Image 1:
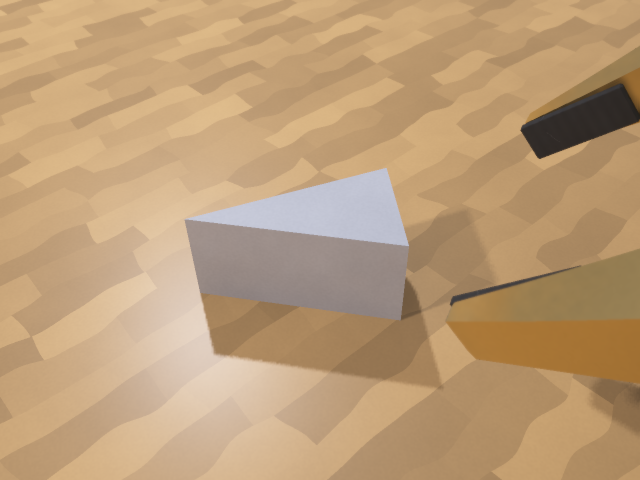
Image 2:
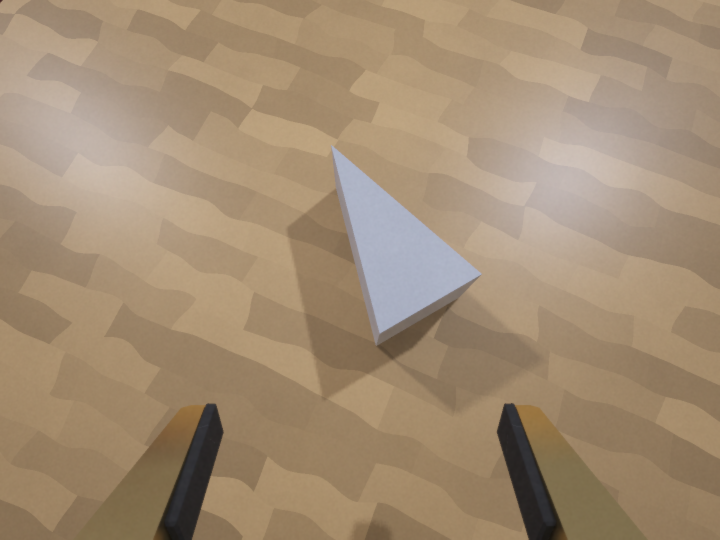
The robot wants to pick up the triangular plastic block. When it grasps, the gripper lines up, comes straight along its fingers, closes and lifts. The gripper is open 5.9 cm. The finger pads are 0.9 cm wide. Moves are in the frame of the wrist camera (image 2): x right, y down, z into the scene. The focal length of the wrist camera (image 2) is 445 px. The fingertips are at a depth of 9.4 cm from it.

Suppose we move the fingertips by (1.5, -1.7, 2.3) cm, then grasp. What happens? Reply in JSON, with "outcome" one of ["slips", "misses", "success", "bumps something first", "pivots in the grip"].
{"outcome": "misses"}

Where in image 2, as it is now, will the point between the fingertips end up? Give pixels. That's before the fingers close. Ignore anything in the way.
(417, 322)

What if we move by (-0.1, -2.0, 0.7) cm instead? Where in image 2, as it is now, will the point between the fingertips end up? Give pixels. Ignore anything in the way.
(357, 319)

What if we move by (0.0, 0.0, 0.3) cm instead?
(360, 411)

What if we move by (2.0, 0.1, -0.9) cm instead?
(463, 435)

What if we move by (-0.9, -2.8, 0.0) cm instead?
(318, 284)

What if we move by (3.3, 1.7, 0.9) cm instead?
(503, 479)

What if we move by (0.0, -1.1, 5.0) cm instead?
(360, 333)

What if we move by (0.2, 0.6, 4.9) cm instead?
(365, 384)

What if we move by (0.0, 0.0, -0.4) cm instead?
(360, 422)
